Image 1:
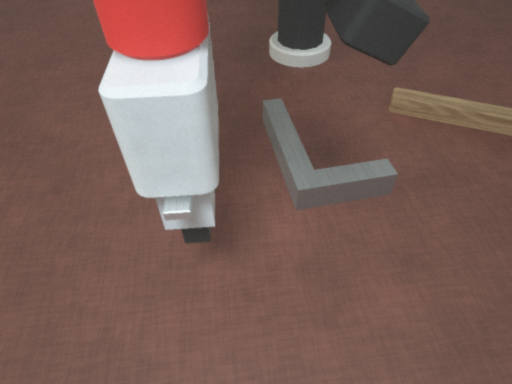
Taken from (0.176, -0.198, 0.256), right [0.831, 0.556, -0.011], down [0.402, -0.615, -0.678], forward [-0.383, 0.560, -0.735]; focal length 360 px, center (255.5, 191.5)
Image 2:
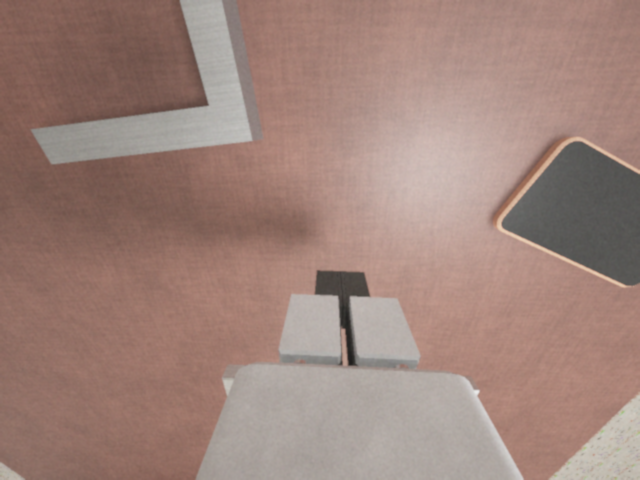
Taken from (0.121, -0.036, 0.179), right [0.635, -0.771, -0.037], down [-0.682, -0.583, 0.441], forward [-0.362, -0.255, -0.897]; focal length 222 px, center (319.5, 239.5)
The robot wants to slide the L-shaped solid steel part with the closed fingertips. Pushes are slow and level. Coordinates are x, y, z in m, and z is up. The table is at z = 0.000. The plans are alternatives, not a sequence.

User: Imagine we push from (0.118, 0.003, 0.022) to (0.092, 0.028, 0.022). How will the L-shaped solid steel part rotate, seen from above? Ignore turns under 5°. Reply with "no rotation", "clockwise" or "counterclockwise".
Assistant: no rotation

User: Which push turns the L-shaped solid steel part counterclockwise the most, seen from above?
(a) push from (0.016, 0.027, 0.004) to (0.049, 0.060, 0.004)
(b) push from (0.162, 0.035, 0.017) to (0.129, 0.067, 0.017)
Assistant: (b)
